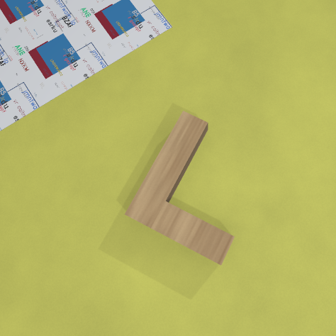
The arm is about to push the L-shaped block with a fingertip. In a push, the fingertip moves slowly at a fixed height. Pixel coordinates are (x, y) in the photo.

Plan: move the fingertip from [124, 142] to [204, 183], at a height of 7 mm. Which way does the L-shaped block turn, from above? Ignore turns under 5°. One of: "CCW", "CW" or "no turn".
CW
